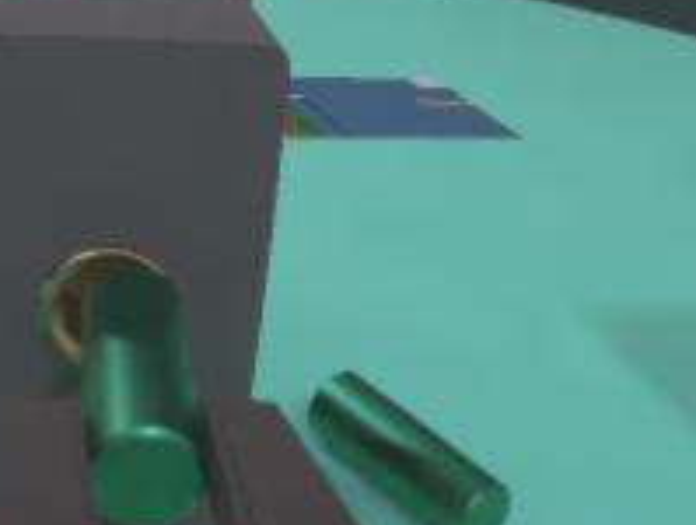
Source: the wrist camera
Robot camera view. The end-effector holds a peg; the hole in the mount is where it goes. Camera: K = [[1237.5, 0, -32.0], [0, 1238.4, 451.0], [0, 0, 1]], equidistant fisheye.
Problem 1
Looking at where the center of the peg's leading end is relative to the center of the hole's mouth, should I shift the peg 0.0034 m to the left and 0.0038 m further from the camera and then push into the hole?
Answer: No. Tilt the peg's back end 2° to the right, pivoting on its tip. Then make that move, and guide it straight in.
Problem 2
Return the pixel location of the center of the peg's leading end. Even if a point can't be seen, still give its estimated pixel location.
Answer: x=131, y=308
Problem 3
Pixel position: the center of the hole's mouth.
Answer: x=107, y=314
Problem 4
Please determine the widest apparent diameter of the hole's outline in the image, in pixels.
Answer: 98 px
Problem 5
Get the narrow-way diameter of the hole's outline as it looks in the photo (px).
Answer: 87 px
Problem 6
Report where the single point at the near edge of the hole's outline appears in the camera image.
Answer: x=100, y=270
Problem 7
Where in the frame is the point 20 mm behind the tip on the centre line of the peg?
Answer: x=137, y=385
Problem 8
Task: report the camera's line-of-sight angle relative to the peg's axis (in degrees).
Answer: 28°
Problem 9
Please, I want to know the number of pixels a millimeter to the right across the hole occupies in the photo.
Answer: 7.1
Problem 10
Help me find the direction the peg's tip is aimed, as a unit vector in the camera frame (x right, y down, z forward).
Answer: [0.08, -0.56, 0.82]
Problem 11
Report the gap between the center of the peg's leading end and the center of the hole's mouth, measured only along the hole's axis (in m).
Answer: 0.0065 m
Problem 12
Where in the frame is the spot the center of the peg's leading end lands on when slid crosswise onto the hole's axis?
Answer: x=110, y=336
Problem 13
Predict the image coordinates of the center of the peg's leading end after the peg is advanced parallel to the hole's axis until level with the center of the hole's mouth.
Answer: x=128, y=286
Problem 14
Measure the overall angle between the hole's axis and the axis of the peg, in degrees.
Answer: 2°
